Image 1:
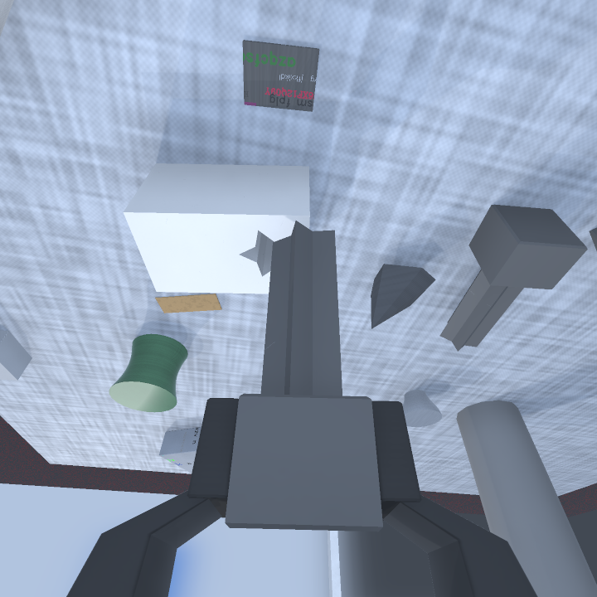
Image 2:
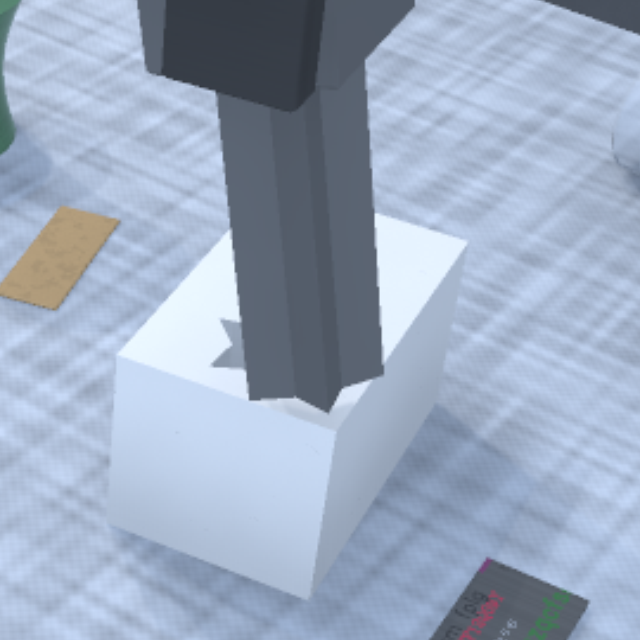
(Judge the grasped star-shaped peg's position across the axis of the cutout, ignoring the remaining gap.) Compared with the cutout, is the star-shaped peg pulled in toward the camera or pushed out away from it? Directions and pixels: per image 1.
Pulled in

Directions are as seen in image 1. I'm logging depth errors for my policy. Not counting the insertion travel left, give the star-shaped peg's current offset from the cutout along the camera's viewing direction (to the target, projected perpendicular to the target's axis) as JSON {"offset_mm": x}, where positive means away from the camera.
{"offset_mm": -16}

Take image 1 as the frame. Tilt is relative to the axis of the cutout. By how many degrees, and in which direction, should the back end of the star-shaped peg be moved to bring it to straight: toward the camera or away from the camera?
12°, toward the camera

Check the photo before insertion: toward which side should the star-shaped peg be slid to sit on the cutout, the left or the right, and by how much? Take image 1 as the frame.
The left, 16 mm
